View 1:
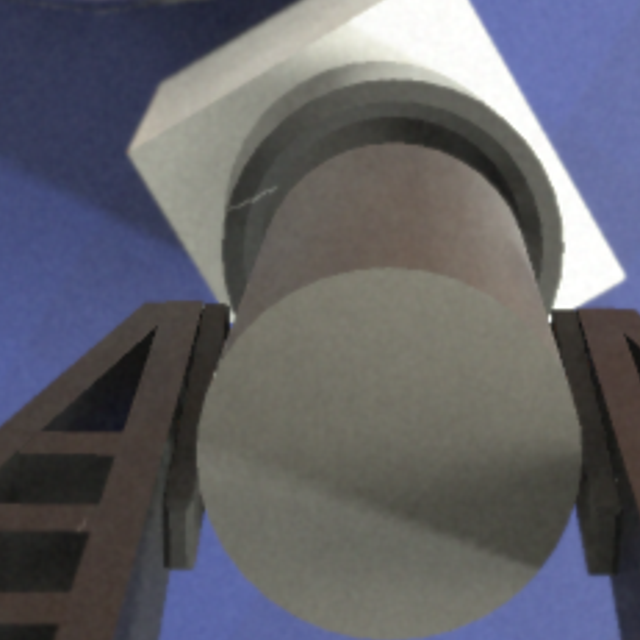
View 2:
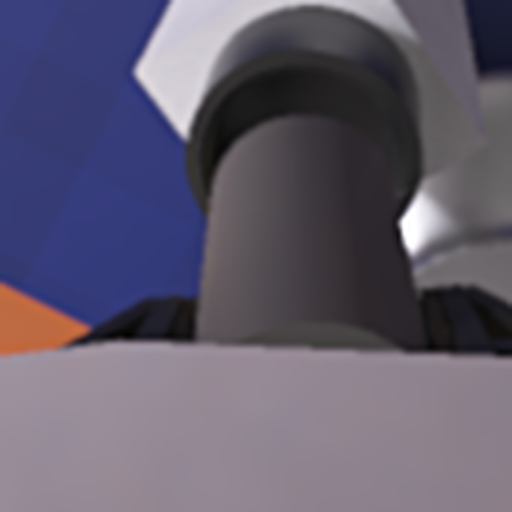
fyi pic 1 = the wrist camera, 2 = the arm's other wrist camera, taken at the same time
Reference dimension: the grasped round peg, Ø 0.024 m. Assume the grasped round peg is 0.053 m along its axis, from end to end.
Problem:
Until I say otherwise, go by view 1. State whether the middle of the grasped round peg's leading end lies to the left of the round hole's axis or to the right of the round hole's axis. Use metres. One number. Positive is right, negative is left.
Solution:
-0.0010

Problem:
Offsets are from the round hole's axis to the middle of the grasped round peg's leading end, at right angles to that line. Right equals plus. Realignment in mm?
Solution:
1.0 mm

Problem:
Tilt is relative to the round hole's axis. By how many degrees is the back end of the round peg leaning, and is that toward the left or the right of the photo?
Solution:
5°, toward the left.

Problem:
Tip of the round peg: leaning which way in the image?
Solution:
Right

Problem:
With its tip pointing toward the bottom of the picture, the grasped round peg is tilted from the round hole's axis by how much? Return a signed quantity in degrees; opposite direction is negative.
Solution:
-1
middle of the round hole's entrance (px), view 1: (394,251)
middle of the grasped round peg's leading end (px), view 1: (393,276)
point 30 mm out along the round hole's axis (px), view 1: (421,317)
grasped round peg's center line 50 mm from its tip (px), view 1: (389,443)
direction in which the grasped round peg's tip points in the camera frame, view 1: [0.01, -0.17, 0.99]
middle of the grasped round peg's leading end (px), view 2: (304,202)
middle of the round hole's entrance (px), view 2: (303,162)
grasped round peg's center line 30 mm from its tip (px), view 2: (309,315)
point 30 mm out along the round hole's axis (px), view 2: (287,265)
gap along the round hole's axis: 0.0128 m
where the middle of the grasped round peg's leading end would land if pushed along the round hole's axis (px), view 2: (310,162)
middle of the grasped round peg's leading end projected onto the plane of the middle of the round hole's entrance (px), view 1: (383,251)

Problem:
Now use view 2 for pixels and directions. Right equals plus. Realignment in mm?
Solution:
-1.0 mm
